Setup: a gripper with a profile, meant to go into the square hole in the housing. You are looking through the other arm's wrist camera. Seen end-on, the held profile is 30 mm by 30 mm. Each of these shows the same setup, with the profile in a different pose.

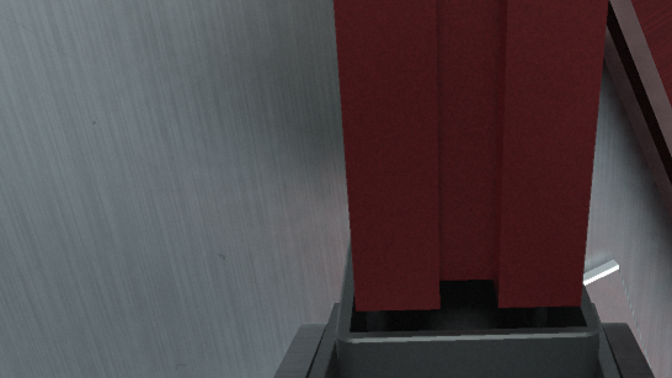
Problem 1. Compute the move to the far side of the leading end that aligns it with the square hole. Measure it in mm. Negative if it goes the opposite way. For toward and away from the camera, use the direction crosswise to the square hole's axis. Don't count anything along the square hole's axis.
0.0
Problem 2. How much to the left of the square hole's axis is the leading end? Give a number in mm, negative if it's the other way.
0.0
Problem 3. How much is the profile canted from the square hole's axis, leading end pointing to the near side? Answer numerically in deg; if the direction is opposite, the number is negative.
0.0
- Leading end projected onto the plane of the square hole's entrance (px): [462, 275]

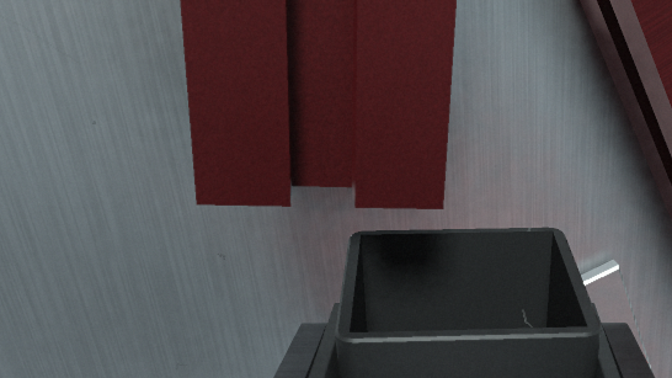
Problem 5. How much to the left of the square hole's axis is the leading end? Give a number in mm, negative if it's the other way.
+19.7
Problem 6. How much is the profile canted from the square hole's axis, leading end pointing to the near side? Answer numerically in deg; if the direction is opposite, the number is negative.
+3.6
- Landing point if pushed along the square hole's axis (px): [330, 277]

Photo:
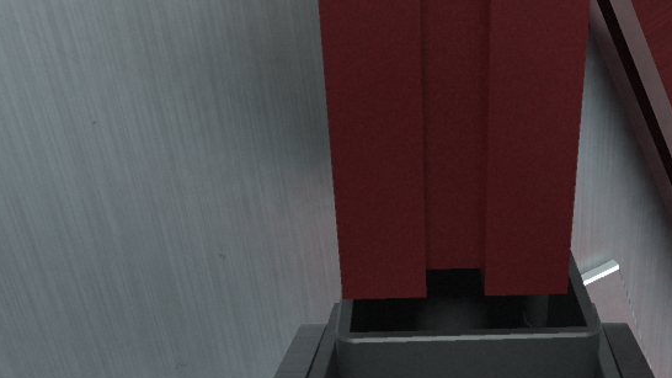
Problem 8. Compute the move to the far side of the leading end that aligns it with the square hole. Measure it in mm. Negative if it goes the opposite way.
-1.1
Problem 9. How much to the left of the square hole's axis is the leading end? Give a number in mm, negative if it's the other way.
+1.9
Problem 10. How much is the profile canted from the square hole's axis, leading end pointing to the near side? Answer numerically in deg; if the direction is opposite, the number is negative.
0.0
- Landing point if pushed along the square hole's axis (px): [450, 272]

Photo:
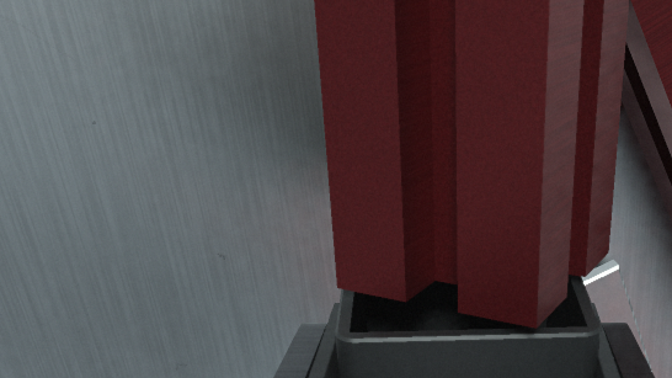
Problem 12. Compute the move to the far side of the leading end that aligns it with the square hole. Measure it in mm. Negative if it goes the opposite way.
+1.5
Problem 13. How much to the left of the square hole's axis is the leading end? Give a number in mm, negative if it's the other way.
-2.5
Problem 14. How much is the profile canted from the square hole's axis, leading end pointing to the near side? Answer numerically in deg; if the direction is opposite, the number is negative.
+4.6
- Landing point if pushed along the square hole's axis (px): [479, 280]

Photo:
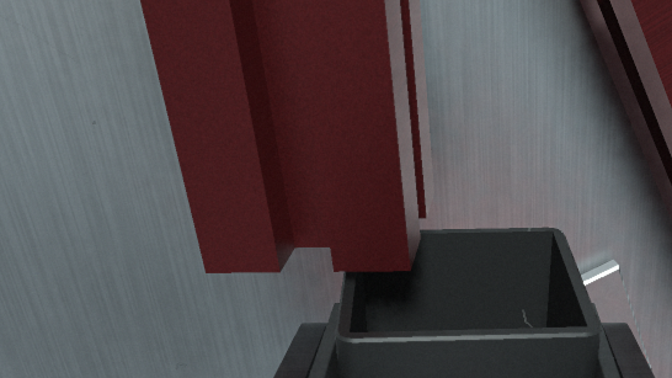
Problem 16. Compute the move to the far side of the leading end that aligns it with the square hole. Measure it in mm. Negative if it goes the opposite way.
-11.8
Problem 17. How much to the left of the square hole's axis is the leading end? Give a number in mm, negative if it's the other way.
+20.1
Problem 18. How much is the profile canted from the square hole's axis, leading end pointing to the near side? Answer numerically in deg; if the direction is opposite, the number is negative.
+0.4
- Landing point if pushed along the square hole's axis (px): [331, 247]

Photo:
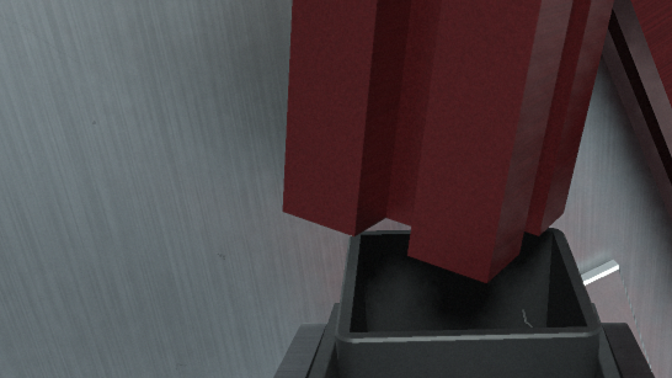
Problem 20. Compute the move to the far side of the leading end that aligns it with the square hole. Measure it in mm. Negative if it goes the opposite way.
+0.9
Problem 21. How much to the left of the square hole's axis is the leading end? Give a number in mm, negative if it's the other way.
+4.4
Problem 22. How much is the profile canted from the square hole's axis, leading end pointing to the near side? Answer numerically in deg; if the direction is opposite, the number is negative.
+0.1
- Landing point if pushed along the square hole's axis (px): [433, 278]

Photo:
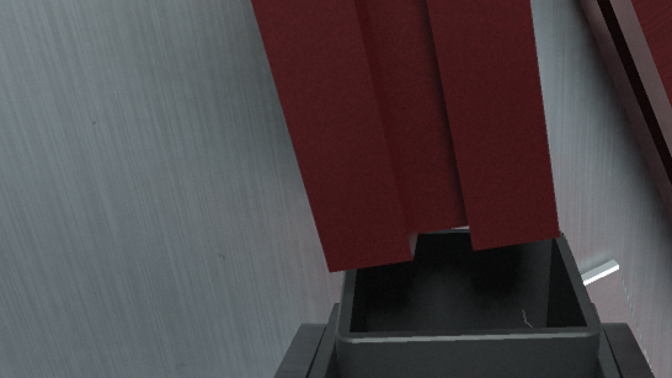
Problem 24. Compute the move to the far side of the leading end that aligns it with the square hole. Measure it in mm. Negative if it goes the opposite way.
+0.5
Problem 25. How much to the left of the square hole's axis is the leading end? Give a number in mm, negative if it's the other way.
+2.2
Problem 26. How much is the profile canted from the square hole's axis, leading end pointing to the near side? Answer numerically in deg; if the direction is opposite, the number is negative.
+1.0
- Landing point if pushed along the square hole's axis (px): [448, 277]

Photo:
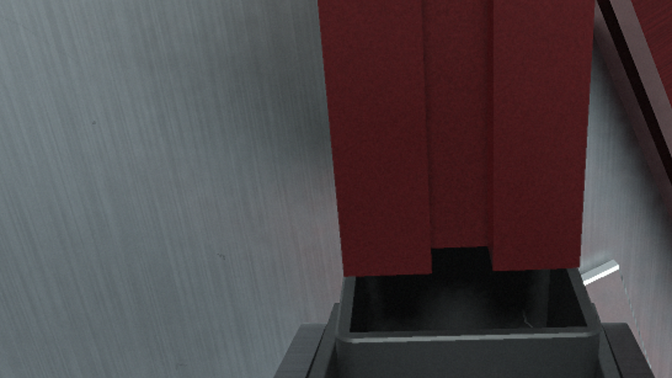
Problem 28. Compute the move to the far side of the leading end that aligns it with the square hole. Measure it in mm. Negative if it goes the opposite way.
+2.1
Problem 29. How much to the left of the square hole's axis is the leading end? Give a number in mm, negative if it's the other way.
+0.9
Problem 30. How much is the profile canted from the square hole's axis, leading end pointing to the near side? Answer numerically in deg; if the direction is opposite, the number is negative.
+2.4
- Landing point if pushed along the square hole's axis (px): [456, 282]
